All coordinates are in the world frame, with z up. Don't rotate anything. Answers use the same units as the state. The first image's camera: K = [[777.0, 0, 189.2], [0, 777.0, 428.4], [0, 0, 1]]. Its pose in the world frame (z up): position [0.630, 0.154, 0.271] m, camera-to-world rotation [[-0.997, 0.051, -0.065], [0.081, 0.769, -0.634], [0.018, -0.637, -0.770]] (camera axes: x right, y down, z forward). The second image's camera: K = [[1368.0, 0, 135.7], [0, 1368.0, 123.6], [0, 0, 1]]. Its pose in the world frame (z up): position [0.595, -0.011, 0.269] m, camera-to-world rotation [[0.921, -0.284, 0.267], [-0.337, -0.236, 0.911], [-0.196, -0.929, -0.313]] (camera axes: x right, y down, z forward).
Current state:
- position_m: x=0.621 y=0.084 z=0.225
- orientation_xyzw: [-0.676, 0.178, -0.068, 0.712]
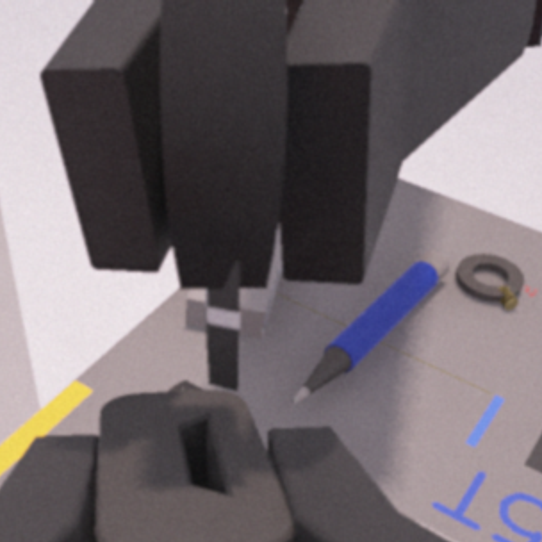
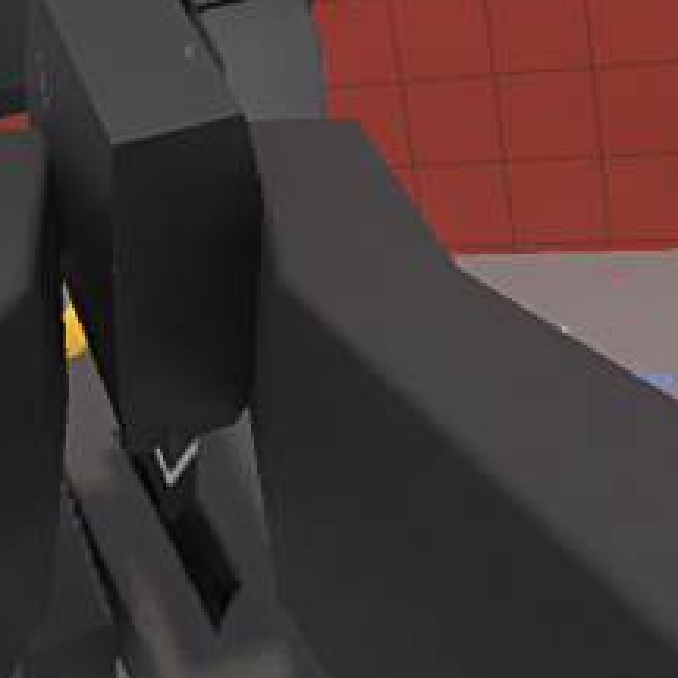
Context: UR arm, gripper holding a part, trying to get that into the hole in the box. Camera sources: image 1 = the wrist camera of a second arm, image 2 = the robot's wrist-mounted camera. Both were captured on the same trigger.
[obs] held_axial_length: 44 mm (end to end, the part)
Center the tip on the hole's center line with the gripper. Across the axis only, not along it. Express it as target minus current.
x=0.002 y=-0.002 z=-0.001
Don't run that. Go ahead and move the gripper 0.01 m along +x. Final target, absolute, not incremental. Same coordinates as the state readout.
x=0.631 y=0.084 z=0.225
